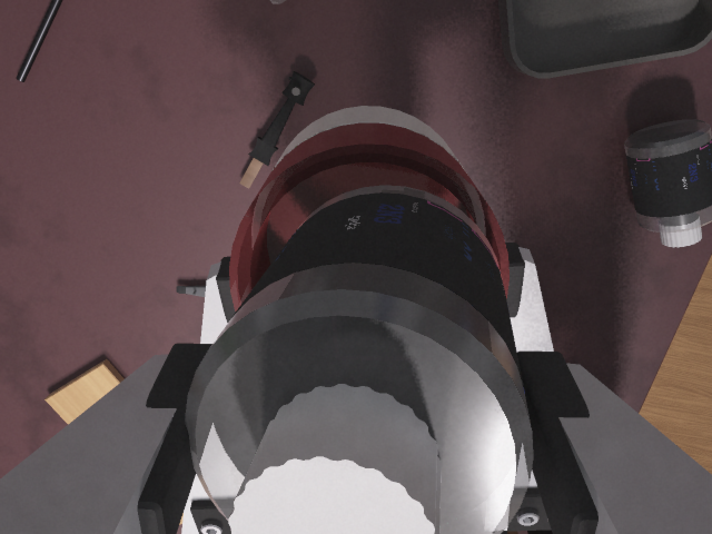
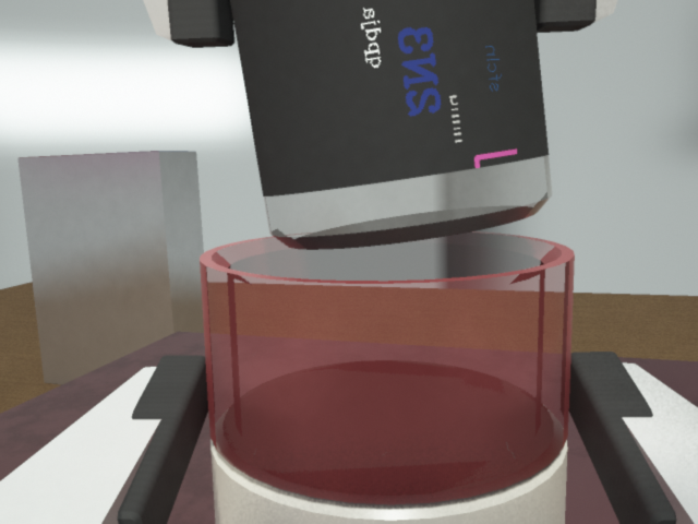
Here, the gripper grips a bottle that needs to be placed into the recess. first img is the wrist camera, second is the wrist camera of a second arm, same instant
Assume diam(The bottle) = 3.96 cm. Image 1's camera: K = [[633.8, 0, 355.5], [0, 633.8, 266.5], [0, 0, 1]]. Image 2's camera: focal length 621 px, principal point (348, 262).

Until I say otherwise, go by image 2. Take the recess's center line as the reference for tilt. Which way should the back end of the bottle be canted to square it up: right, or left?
It should be canted right.

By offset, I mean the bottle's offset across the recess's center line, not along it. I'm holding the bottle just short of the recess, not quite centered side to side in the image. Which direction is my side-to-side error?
Rightward.

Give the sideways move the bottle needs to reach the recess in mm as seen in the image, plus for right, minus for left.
-4 mm

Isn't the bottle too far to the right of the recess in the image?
Yes
